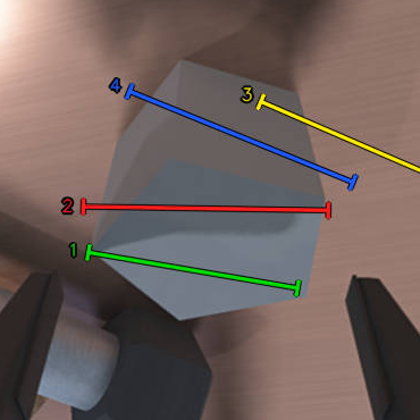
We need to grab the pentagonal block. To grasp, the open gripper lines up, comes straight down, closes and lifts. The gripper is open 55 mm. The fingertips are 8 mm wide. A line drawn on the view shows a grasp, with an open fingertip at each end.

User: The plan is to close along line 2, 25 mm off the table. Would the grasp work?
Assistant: Yes.
